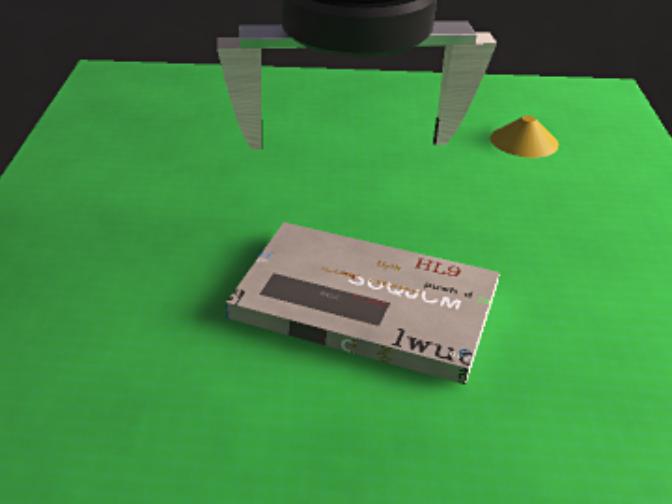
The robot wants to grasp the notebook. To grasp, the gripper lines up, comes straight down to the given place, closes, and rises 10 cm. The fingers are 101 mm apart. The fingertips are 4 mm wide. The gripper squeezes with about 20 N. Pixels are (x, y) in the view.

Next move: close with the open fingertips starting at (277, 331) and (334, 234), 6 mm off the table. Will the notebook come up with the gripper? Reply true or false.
true
